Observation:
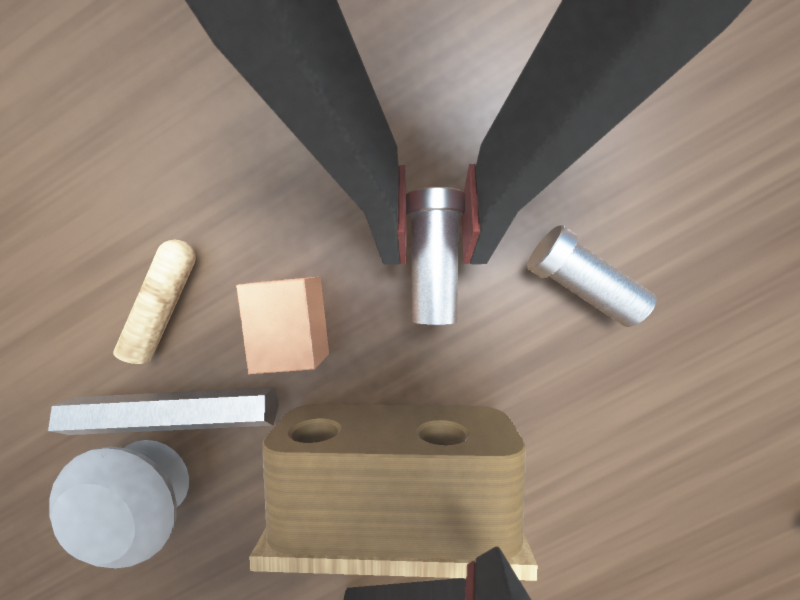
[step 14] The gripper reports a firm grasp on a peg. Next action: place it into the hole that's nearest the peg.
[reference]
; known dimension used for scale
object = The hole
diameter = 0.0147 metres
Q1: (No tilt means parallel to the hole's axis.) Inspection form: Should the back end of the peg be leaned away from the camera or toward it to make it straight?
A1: The back end should be leaned 2.6° toward the camera.
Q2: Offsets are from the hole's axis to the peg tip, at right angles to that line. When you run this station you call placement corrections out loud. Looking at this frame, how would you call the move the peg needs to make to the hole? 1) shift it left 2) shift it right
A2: 2
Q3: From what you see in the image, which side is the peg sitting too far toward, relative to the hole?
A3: The left
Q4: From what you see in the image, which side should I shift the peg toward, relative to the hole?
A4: The right
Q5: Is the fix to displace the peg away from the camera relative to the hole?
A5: Yes
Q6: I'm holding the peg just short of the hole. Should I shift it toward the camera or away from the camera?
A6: I should shift it away from the camera.
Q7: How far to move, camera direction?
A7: 1.0 mm away from the camera.
